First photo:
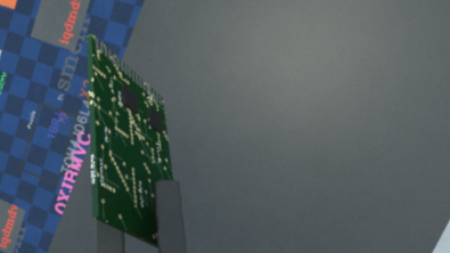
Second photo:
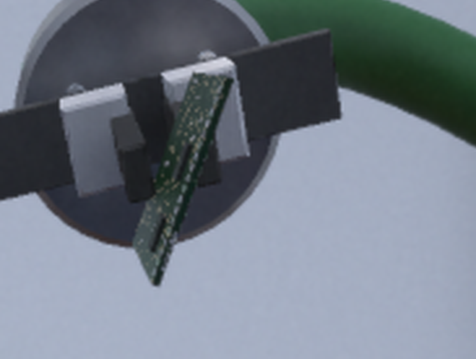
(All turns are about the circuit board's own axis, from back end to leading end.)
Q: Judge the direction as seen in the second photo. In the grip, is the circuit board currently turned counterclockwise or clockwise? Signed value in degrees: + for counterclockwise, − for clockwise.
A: -31
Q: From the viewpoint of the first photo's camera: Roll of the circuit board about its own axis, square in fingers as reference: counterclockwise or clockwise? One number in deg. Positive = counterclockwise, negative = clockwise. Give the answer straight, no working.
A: 31
